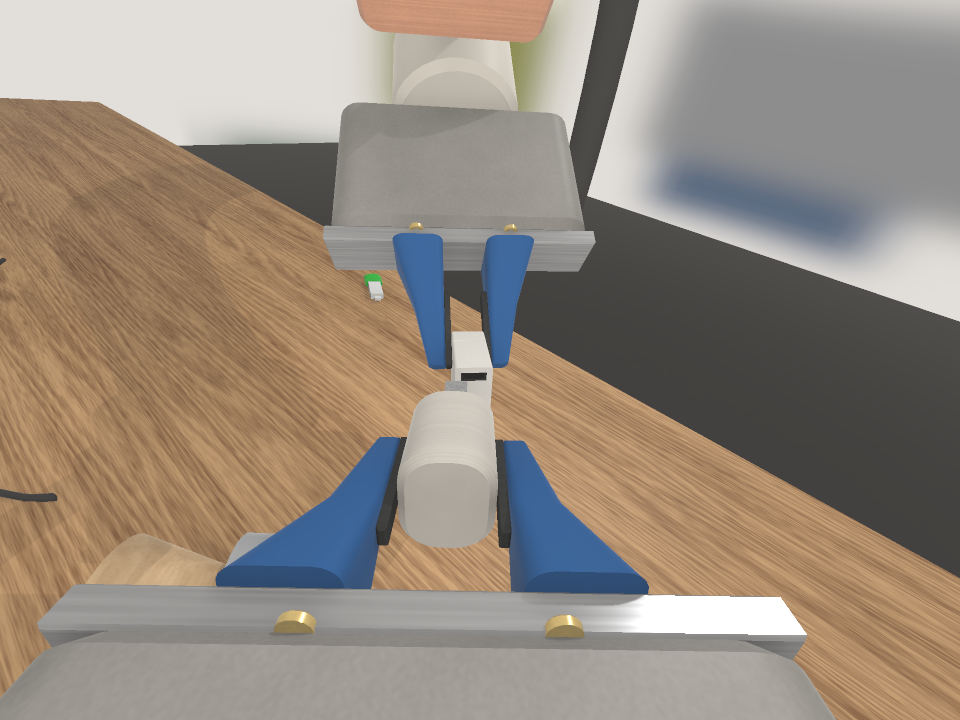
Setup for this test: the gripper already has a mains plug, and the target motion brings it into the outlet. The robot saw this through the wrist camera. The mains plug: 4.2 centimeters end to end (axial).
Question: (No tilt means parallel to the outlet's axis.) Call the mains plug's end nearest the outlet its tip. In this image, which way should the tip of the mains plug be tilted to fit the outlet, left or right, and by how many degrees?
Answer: Left, 5 degrees
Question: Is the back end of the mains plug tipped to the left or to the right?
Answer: left
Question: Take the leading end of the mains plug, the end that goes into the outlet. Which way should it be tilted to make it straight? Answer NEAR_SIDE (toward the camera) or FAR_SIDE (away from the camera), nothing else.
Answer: NEAR_SIDE
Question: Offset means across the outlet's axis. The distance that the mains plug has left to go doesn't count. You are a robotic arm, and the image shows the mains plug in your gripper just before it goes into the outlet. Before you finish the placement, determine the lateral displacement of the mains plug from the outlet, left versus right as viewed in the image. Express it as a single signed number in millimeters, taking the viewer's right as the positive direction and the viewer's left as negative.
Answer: -5.4 mm
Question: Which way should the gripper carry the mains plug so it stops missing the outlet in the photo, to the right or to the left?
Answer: It should carry it to the right.
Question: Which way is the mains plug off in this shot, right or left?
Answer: It's off to the left.
